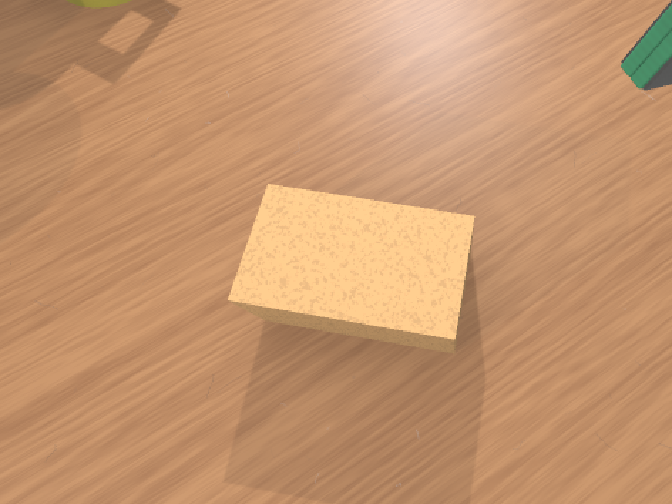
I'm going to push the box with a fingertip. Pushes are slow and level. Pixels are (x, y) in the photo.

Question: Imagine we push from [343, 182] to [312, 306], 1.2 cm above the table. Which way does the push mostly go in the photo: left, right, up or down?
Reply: down

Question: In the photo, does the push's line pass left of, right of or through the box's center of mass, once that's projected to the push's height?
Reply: Left of it

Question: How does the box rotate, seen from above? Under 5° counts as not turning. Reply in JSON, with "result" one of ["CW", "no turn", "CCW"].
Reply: {"result": "CCW"}
